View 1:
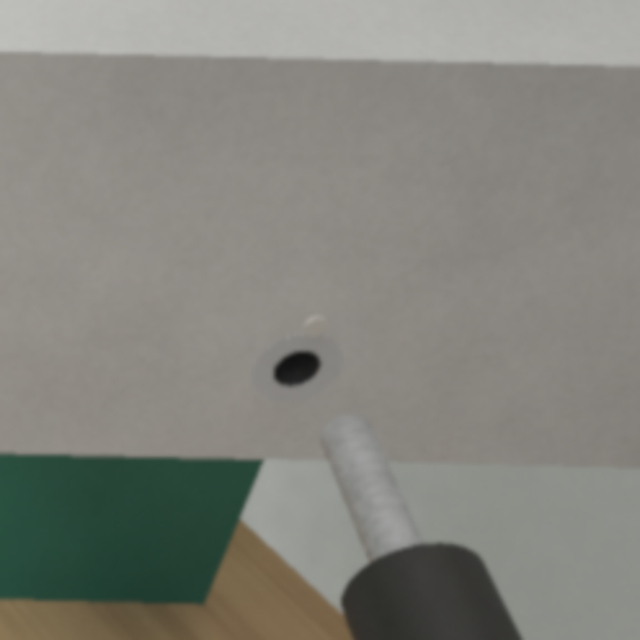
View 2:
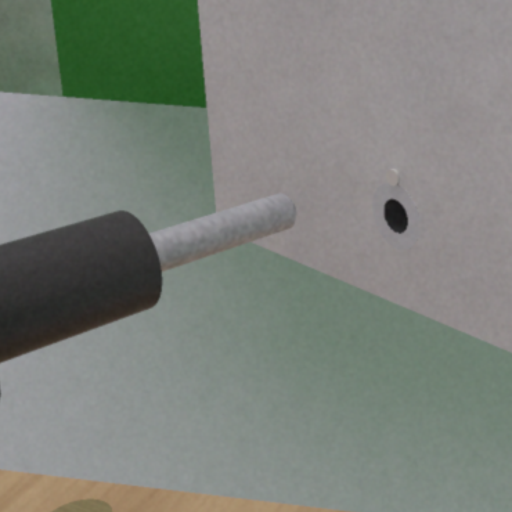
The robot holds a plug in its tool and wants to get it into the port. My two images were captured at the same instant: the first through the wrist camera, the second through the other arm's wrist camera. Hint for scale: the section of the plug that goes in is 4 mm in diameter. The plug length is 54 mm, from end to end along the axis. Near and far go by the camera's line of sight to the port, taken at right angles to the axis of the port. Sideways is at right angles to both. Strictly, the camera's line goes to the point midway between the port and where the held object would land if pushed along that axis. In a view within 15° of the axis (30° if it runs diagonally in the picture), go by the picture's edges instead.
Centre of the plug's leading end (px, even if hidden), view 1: [343, 428]
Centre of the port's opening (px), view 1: [296, 368]
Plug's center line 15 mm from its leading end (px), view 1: [399, 559]
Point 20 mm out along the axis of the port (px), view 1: [358, 518]
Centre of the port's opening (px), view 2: [396, 216]
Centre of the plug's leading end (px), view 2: [288, 209]
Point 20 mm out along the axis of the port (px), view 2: [252, 269]
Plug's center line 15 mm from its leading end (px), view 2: [161, 250]
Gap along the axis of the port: 14.1 mm
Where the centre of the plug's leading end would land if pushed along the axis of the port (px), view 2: [387, 176]
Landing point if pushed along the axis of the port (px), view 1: [299, 327]

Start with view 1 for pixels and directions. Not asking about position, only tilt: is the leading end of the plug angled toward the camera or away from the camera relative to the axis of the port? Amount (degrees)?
1° away

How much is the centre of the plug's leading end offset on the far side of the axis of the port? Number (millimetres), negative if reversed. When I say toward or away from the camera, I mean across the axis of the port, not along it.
-4.6

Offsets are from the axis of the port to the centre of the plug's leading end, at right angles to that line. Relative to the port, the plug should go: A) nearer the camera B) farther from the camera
B

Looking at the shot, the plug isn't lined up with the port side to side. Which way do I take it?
Left

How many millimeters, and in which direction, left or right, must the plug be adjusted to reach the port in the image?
1.6 mm, left

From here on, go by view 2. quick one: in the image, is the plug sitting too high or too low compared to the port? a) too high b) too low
a

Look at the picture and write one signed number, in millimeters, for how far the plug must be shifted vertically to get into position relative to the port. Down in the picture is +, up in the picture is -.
+4.8 mm

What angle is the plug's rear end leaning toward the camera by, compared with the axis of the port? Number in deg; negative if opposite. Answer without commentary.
0
